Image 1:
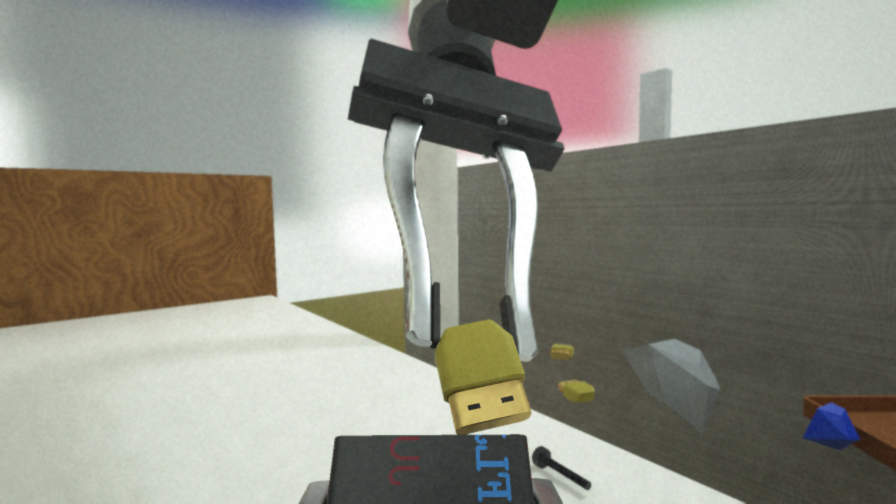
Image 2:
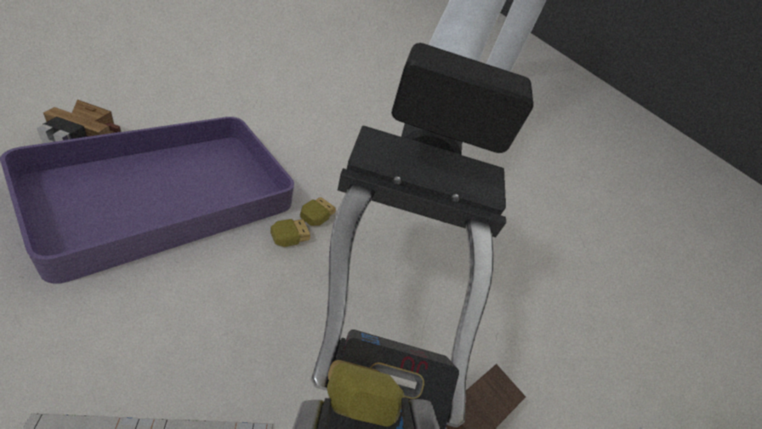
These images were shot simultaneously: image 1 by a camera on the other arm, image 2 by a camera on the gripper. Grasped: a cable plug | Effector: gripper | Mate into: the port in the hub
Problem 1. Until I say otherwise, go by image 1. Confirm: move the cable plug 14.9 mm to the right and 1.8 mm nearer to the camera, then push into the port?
Not yet. That move goes the wrong way. Tilt the cable plug's rear end 12° to the right, pivoting on its leading end. Shift the cable plug 14.9 mm to the left and 1.8 mm nearer to the camera. Then guide it straight in.
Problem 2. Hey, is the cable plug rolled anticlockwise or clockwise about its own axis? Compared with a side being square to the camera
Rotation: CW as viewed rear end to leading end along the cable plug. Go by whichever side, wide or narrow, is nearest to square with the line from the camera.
Anticlockwise
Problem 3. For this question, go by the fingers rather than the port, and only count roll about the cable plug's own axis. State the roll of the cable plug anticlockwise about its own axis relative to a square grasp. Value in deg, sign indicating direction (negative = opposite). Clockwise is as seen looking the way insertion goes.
-18
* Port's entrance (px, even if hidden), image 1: [433, 446]
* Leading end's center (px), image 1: [494, 424]
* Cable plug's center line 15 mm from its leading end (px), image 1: [478, 367]
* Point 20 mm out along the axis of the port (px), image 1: [433, 366]
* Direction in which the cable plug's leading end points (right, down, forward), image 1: [0.21, 0.79, -0.57]
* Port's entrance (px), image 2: [395, 380]
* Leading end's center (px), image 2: [355, 376]
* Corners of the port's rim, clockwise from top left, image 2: [372, 361], [424, 376], [418, 399], [366, 384]
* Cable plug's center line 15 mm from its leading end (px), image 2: [364, 393]
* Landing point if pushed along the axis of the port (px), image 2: [355, 371]
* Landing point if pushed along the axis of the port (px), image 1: [495, 447]
